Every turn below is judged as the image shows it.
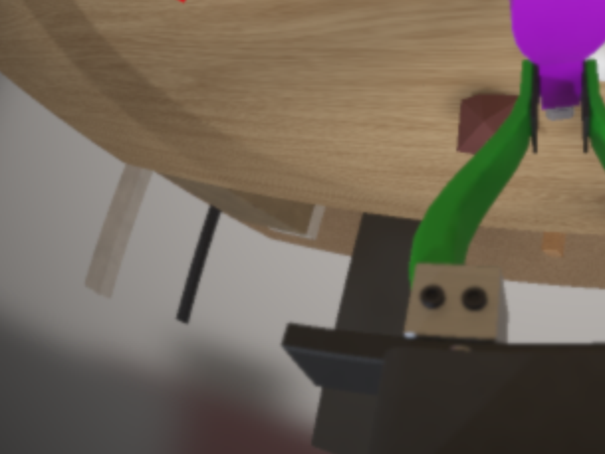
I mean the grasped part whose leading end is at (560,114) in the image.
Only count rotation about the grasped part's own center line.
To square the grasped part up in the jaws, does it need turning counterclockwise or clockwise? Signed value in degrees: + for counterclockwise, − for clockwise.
-8
